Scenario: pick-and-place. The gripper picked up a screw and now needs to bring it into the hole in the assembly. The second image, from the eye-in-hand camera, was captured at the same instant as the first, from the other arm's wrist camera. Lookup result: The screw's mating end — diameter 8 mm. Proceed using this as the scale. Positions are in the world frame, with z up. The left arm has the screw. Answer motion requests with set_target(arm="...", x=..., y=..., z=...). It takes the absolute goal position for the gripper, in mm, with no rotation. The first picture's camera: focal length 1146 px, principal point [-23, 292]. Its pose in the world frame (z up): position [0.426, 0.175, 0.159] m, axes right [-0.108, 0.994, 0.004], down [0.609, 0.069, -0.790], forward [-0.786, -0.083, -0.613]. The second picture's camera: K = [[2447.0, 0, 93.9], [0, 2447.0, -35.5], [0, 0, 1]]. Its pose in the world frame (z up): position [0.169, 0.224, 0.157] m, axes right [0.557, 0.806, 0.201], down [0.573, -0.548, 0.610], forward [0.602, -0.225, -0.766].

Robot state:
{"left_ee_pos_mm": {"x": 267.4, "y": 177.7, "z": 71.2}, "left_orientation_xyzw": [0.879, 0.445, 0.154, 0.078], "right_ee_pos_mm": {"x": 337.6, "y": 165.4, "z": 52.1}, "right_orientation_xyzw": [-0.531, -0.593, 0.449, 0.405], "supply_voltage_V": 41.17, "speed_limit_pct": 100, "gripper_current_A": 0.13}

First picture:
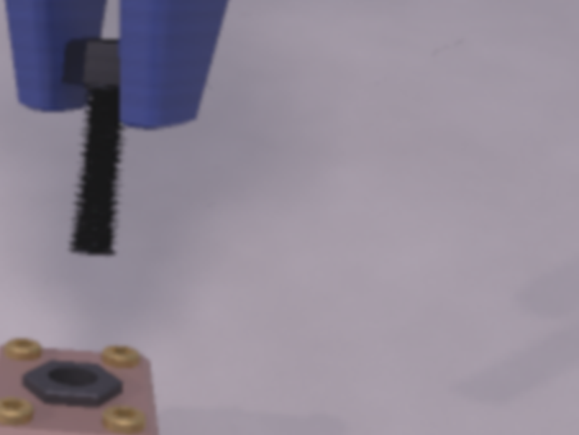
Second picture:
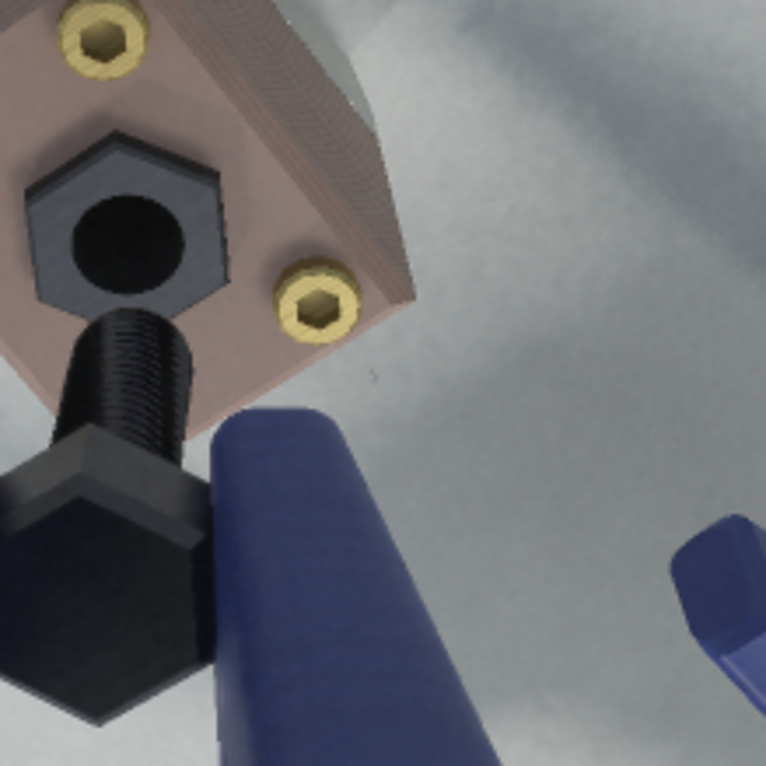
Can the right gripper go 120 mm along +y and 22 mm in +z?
set_target(arm="right", x=337.6, y=285.4, z=74.1)
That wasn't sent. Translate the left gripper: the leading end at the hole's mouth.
set_target(arm="left", x=276.2, y=176.1, z=52.9)
